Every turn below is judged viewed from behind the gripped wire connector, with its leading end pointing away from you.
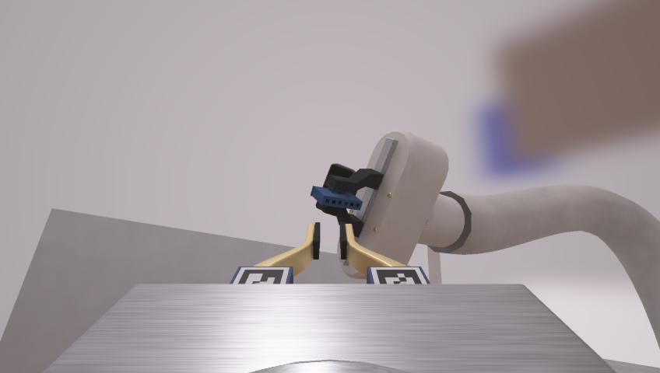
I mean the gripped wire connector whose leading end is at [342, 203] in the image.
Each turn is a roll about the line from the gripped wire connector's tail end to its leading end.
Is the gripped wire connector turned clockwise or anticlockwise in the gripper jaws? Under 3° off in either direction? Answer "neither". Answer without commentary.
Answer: Clockwise
